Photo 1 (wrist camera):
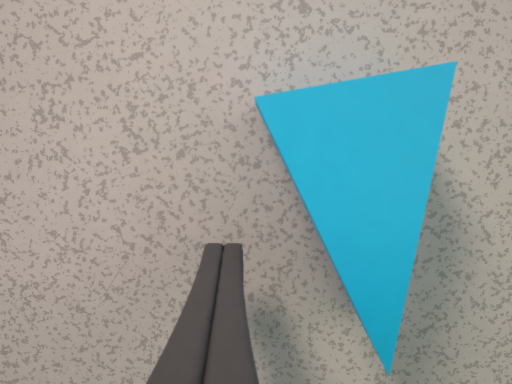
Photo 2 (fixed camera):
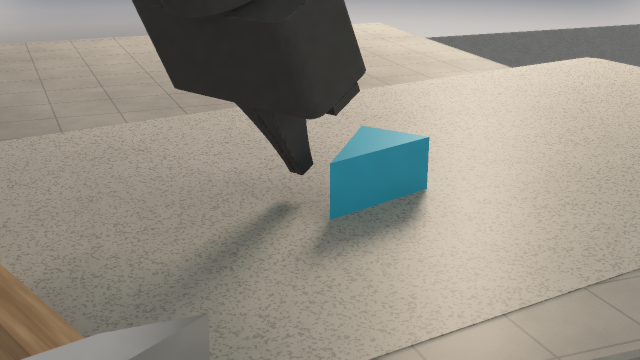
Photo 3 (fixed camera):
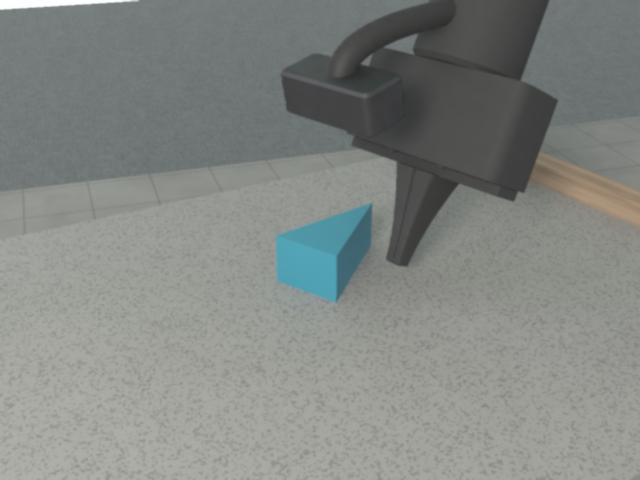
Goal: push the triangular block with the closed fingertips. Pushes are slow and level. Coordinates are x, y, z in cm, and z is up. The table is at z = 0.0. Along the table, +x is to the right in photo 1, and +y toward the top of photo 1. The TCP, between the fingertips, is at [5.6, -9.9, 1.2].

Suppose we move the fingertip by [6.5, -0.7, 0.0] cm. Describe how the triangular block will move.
It slides, and turns counterclockwise by about 40° (seen from above).

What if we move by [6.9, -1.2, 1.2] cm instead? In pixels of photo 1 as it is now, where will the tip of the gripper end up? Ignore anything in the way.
[504, 320]

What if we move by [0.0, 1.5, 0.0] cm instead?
[224, 202]

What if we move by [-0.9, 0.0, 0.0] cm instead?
[194, 254]

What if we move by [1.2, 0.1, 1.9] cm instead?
[272, 281]
